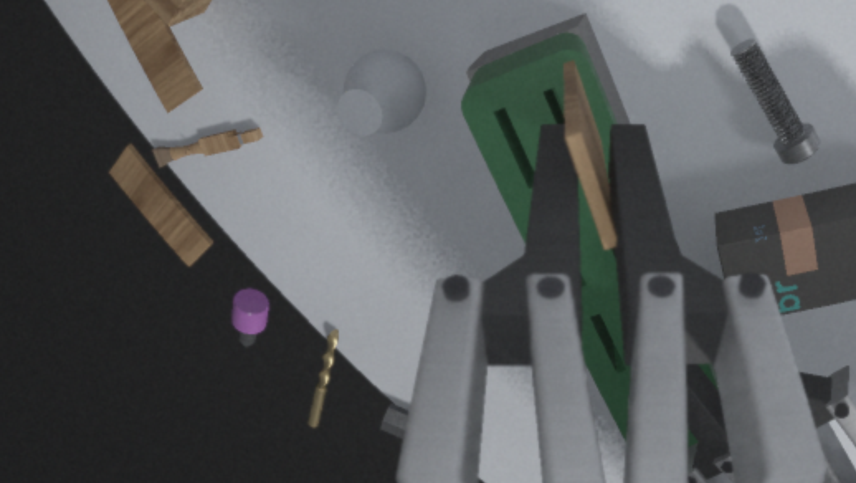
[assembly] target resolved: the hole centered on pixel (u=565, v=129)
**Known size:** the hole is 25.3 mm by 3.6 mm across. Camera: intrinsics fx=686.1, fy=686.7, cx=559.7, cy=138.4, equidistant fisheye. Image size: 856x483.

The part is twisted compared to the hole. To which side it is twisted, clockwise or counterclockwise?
Clockwise
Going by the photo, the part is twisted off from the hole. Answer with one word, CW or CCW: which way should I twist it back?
CCW
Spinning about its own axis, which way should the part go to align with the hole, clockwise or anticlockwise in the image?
It should go anticlockwise.
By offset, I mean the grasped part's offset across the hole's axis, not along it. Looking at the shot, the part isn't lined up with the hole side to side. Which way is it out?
Right
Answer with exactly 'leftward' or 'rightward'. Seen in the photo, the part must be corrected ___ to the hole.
leftward
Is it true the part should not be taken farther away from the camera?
No
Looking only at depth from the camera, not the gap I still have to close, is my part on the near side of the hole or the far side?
It's on the near side.
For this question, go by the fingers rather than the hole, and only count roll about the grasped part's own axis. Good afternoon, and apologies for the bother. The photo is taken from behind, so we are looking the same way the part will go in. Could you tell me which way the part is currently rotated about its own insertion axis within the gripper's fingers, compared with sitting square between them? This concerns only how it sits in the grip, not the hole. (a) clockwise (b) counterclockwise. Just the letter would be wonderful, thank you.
b
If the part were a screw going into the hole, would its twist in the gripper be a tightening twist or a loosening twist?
It would be a loosening twist of 19 degrees.
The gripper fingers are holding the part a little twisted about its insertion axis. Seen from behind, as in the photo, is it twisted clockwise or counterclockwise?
Counterclockwise
